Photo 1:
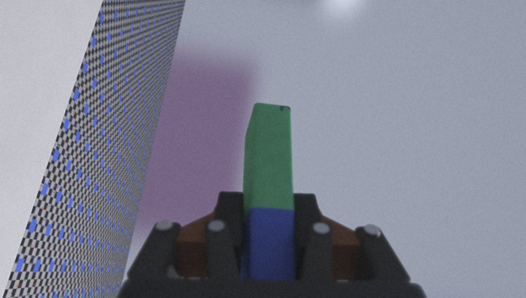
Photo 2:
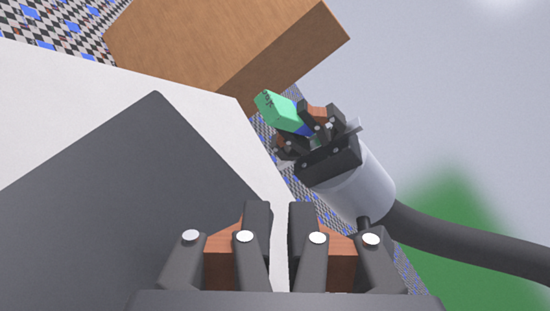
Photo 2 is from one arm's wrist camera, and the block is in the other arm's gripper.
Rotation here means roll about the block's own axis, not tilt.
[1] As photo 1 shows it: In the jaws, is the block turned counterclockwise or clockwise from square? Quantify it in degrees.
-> 9° clockwise
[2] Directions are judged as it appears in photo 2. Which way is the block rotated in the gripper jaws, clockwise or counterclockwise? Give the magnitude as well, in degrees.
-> 9° counterclockwise
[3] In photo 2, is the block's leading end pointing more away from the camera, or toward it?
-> Toward
